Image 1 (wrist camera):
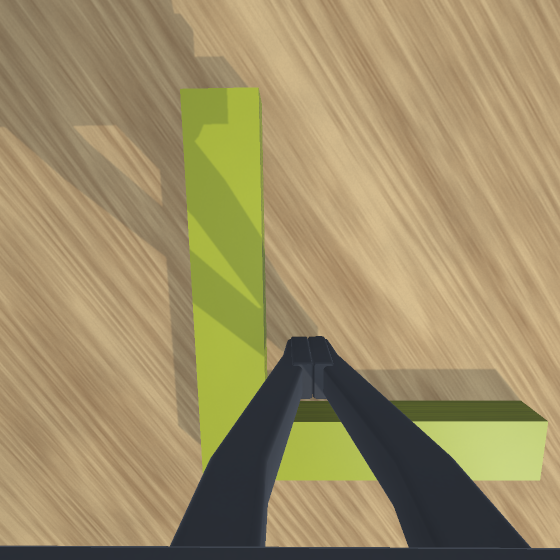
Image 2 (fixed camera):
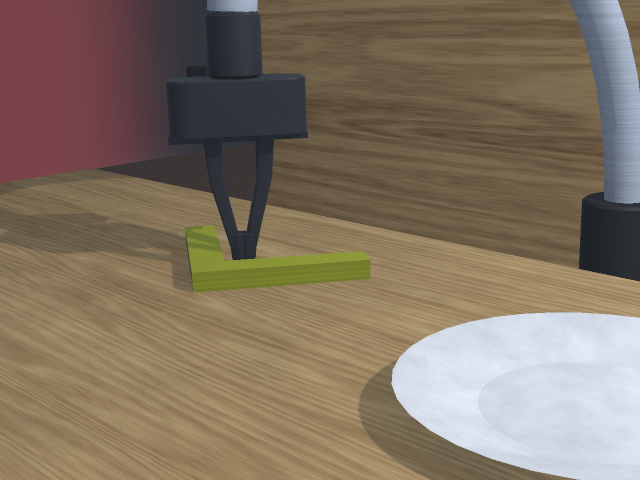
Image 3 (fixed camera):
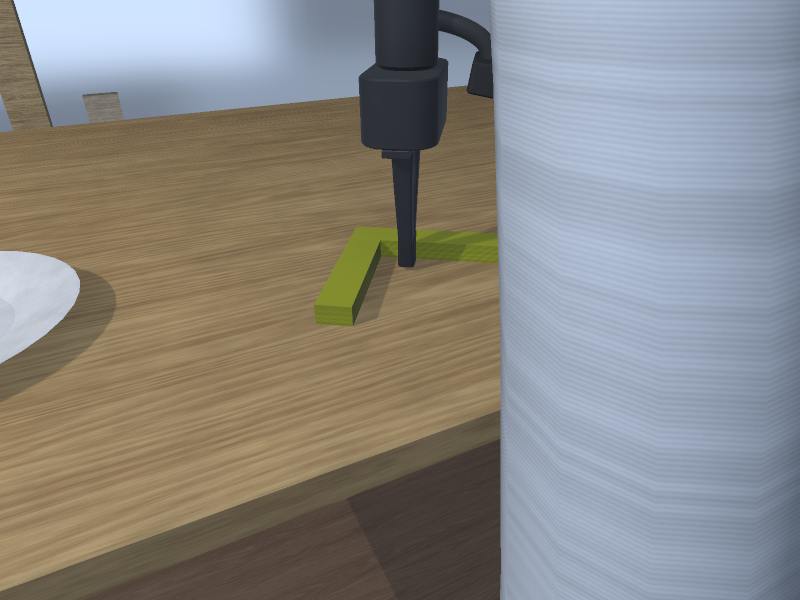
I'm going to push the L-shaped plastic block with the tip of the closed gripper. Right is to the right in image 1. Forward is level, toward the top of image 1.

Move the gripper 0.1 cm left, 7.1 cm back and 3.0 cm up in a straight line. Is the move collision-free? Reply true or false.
false
